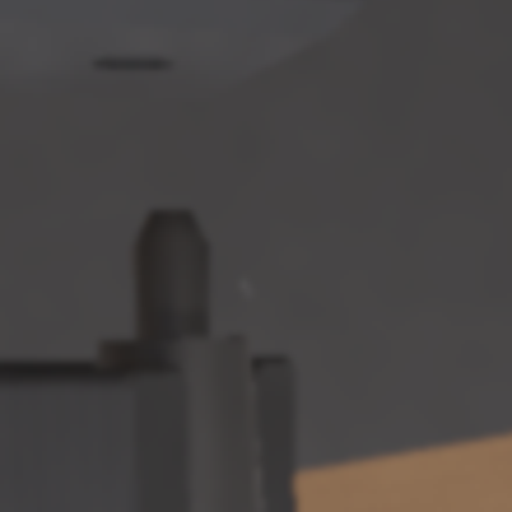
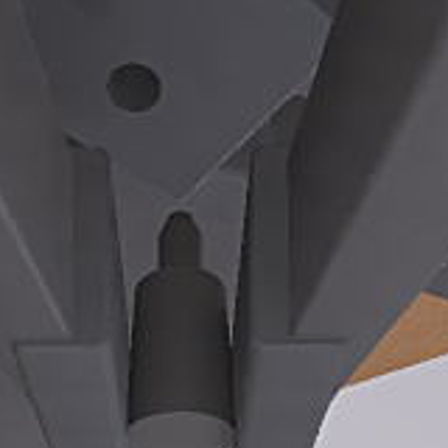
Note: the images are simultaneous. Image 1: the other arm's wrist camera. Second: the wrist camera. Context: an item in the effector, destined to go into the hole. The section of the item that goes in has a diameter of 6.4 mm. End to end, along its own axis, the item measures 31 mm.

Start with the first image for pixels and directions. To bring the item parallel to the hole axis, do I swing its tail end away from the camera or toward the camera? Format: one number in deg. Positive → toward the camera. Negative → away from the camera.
-1
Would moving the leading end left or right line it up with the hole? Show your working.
Leading end at [169, 210], hole at [133, 64]
Gap along the axis ≈ 13.1 mm
Pushed straight in, it lands at [173, 47]
Its miss has a component of 39.4 px right
Scale that way ≈ 11.72 px/mm
Offset = 39.4 / 11.72 = 3.4 mm
Answer: left
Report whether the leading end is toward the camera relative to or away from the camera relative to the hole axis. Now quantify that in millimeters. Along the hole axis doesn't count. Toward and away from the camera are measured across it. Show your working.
The first image: leading end at [169, 210], hole at [133, 64]
The second image: leading end at [180, 219], hole at [134, 88]
Let g be the gap along the axis, d the offset away from the first image's camera, and s the offset to the right in the first image
s ≈ 3.4 mm
In the first image it looks 11.6 mm out along the axis: 0.99 g + 0.16 d = 11.6
In the second image it looks 6.5 mm across the axis (right is positive): -0.93 d - 0.38 s = 6.5
Solving: g = 13.1 mm, d = -8.4 mm
Answer: toward, 8.4 mm
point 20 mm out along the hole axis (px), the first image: [130, 294]
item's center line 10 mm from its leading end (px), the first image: [172, 330]
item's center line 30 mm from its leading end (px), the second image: [180, 433]
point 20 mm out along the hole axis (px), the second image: [134, 233]
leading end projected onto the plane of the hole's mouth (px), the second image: [180, 130]
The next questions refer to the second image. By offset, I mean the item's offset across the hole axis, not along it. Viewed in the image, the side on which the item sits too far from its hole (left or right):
Right
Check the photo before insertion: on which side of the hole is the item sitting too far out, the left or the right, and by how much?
The right, 6.3 mm
